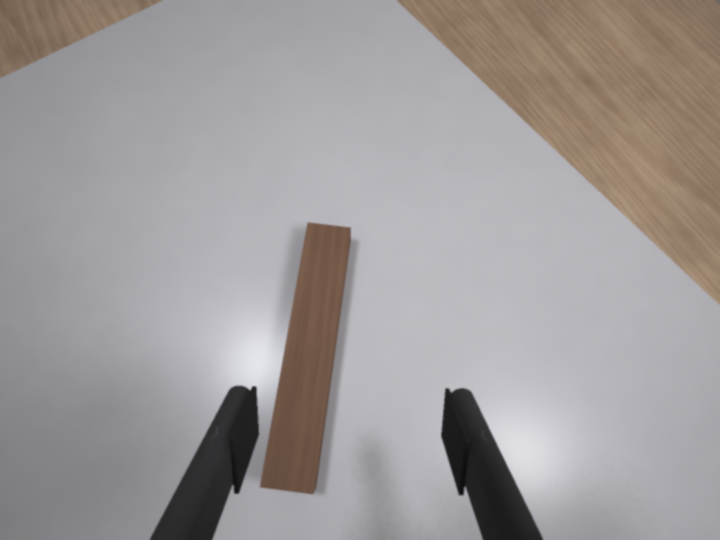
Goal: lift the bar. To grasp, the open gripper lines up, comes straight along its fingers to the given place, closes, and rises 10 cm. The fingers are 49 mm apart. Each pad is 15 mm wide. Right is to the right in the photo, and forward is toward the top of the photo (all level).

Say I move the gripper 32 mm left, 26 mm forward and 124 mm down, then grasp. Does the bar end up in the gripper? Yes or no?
Yes

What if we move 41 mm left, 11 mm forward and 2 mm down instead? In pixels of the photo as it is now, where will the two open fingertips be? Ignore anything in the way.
(113, 369) and (291, 371)

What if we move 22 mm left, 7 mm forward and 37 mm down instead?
(219, 388) and (357, 390)

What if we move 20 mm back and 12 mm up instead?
(239, 506) and (459, 508)

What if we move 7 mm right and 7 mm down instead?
(287, 408) and (461, 410)

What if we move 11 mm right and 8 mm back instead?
(300, 444) and (488, 445)

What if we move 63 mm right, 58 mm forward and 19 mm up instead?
(496, 181) and (675, 185)
